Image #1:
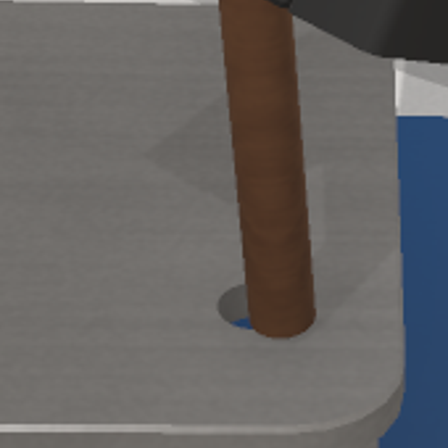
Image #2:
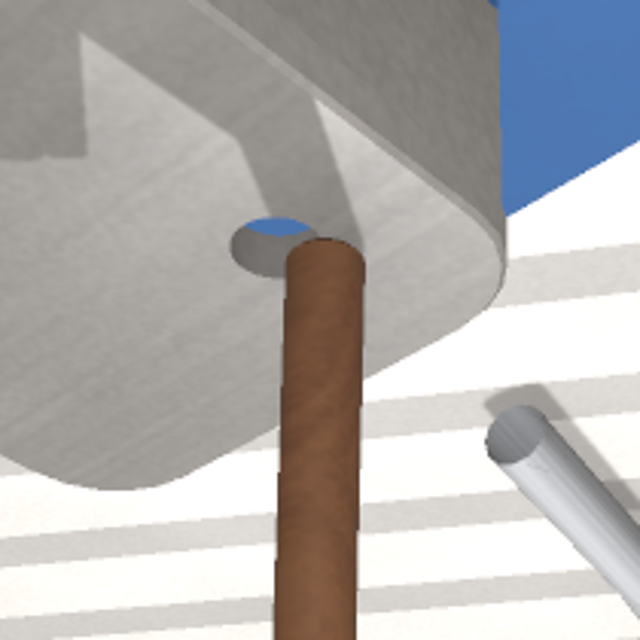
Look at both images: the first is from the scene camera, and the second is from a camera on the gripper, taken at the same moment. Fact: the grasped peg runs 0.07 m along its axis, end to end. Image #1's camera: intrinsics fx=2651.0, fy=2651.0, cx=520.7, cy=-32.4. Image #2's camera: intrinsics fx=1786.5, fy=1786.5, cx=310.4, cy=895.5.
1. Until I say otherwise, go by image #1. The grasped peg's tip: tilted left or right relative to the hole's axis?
right
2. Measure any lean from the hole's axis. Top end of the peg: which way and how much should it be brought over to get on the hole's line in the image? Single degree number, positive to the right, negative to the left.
5°
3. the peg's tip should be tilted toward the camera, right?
yes
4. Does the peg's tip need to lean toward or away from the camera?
It needs to lean toward the camera.
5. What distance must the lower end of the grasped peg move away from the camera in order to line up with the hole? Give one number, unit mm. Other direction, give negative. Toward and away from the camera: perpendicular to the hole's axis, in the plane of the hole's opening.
2.4
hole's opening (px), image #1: (256, 305)
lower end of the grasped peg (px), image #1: (282, 320)
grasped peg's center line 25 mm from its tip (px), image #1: (259, 51)
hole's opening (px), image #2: (276, 248)
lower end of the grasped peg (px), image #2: (325, 256)
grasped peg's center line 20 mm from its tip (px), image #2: (316, 552)
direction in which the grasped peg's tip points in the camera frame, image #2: [0.03, -0.98, 0.21]
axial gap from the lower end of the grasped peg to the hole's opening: 0.4 mm
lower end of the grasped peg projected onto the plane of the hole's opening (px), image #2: (325, 251)
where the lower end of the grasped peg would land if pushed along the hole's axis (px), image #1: (282, 324)
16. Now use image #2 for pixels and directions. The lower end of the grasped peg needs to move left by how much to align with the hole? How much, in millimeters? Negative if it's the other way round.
3.1
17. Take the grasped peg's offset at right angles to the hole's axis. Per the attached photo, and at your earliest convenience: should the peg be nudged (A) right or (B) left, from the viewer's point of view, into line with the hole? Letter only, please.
B
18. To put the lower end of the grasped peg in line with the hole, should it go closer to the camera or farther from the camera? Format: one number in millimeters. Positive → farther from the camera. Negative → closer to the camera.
-0.2
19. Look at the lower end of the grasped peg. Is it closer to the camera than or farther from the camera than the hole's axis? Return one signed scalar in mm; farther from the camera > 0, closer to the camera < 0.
0.2
